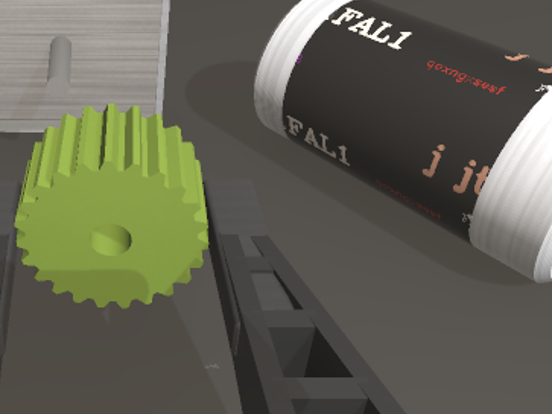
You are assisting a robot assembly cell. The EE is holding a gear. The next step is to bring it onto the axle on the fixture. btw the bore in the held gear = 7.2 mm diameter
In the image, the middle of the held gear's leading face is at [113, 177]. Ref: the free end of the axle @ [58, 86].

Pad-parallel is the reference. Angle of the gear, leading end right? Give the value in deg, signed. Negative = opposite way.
3
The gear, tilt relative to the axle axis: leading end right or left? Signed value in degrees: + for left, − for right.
-3
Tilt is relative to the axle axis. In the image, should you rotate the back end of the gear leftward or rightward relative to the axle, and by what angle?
Rightward, 3°
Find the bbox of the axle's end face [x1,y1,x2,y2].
[46, 76, 69, 96]
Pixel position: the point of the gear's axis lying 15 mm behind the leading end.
[110, 230]
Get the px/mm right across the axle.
4.4
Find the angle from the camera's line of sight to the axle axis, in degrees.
30°
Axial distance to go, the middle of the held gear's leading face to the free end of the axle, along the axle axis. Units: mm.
33 mm
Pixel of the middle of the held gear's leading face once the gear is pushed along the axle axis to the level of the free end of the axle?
[108, 88]
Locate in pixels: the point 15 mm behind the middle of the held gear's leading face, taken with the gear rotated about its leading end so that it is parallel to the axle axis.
[116, 230]
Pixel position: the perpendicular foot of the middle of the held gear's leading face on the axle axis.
[52, 174]
